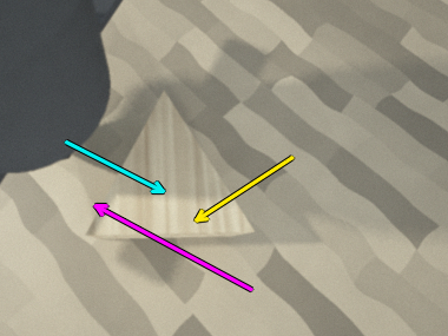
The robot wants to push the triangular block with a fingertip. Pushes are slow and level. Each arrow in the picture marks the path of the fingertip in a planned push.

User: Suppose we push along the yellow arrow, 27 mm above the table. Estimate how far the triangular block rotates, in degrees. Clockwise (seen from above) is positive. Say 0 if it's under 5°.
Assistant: 38
